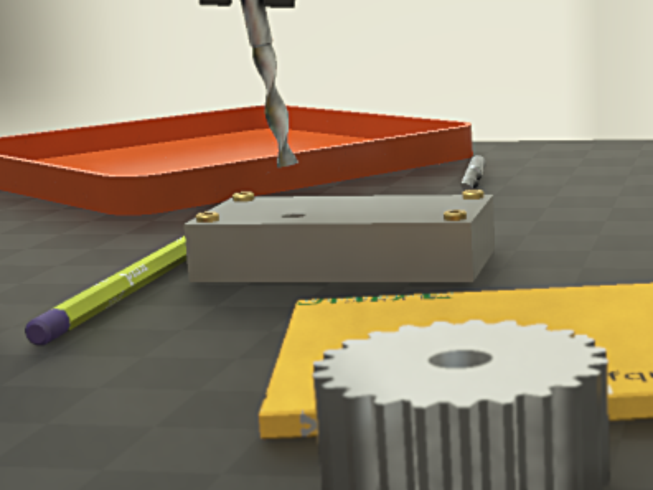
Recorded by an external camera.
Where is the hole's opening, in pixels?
[293, 215]
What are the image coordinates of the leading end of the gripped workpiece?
[287, 165]
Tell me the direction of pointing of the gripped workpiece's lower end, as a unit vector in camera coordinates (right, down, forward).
[0.17, 0.95, 0.27]
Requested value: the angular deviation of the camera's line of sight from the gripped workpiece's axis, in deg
82.3
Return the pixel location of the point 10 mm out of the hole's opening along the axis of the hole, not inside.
[291, 182]
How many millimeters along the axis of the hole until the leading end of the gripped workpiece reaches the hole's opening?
14.8 mm
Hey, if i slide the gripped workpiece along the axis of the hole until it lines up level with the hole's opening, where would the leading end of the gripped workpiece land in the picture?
[291, 213]
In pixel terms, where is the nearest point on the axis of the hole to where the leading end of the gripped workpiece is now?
[290, 166]
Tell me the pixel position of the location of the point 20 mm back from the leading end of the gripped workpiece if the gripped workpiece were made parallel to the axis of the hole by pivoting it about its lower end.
[282, 97]
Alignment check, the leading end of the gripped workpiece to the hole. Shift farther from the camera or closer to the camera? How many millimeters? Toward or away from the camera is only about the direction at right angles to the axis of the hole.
Hard to tell from this view: probably between 8.0 mm closer and 4.0 mm farther. A closer look or another angle would help.
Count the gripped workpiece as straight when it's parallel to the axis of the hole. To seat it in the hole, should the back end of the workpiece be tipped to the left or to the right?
right
